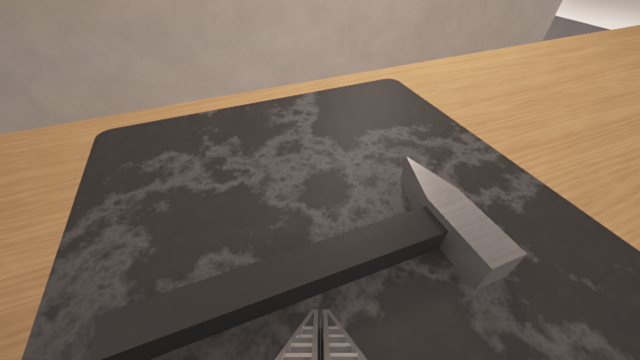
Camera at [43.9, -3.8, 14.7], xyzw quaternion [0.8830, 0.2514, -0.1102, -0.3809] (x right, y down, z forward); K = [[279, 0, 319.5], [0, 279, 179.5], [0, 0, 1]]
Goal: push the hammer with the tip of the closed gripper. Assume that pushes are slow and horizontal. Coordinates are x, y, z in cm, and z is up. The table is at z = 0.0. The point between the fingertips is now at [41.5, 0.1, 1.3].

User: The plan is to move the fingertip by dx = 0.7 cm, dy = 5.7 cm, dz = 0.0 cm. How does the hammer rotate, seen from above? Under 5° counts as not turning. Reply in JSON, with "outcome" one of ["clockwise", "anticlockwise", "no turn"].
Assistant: {"outcome": "clockwise"}
